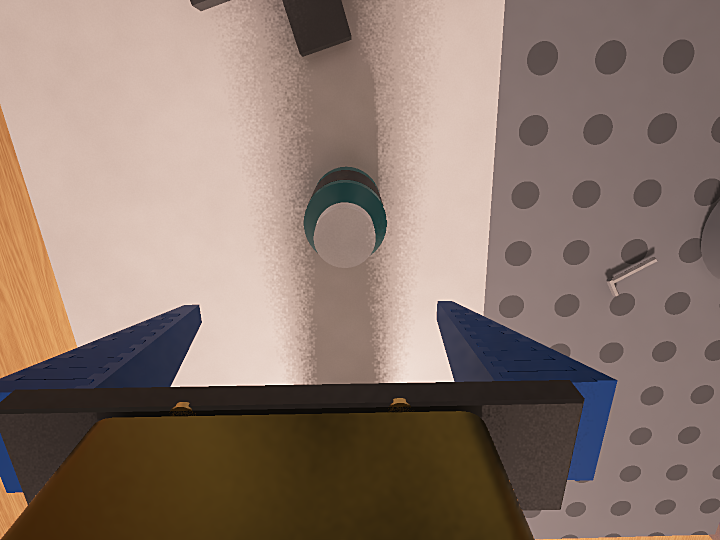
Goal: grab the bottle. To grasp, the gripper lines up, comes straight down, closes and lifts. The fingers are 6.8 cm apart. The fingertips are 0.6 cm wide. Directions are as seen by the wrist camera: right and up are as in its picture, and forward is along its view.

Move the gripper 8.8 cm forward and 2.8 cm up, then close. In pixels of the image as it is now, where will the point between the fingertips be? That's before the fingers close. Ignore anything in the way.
(335, 237)

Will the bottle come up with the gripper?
Yes.
